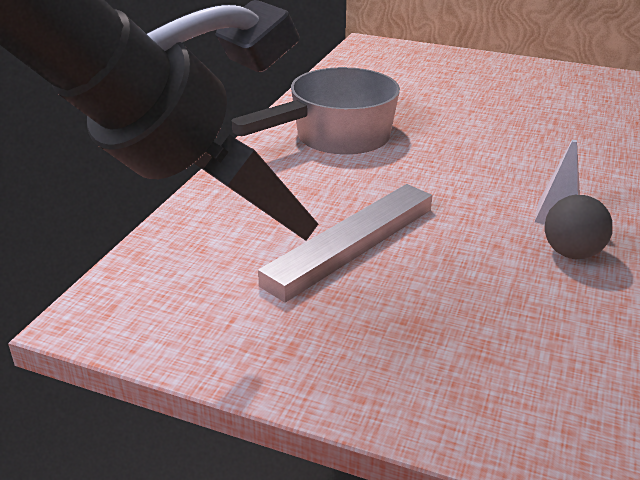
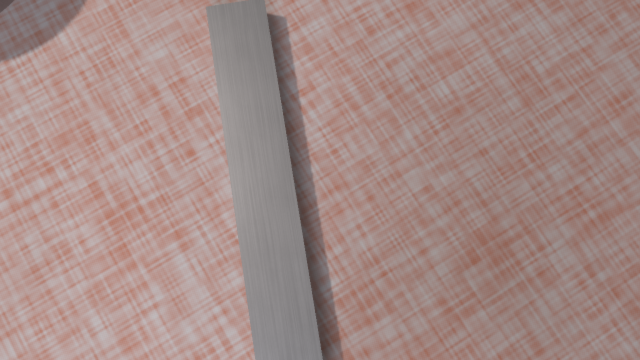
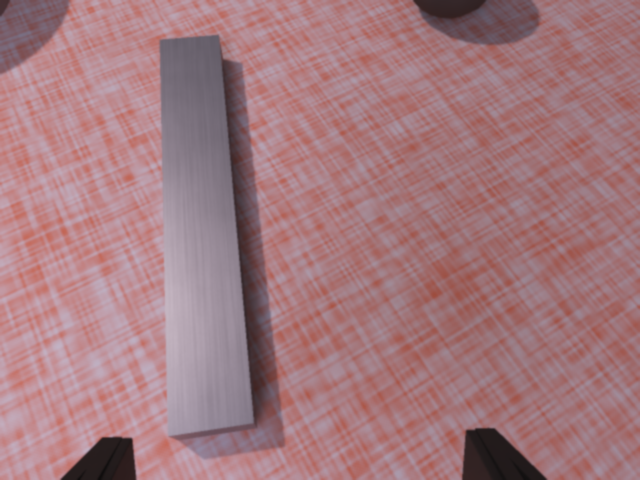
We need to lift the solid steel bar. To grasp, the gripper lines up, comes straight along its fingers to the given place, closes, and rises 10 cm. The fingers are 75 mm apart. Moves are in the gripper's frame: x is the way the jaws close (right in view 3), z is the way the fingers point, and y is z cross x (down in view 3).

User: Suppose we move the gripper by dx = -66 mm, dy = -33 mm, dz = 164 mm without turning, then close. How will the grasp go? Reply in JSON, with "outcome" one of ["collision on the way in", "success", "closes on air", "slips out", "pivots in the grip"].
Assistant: {"outcome": "success"}

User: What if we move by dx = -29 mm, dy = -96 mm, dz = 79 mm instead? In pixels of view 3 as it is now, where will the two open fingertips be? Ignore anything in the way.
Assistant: (96, 56) and (324, 57)
